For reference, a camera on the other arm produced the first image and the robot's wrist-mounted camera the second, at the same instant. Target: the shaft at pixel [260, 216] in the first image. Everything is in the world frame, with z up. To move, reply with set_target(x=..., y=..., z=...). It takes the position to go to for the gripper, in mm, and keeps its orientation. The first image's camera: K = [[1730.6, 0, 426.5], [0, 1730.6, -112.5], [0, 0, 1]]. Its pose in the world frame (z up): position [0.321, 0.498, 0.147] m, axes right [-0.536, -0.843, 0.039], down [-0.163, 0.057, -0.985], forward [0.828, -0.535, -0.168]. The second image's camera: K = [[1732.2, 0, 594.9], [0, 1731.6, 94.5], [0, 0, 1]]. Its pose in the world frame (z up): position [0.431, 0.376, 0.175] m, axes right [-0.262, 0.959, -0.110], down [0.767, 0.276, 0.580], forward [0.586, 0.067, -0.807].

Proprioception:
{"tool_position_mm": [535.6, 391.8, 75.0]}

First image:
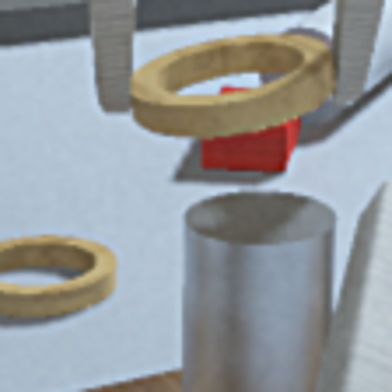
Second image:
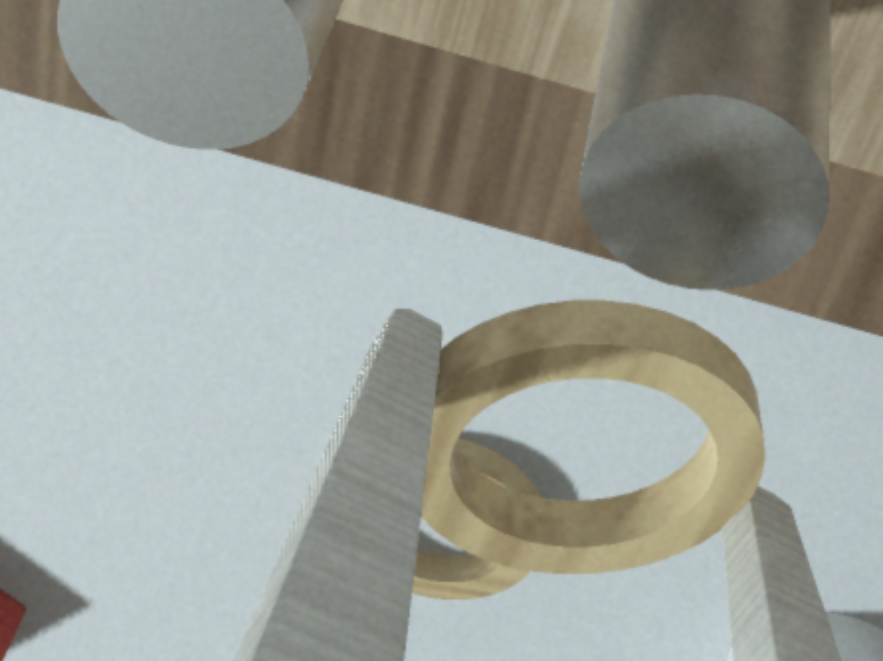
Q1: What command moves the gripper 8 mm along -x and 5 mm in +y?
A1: set_target(x=527.6, y=396.8, z=75.0)
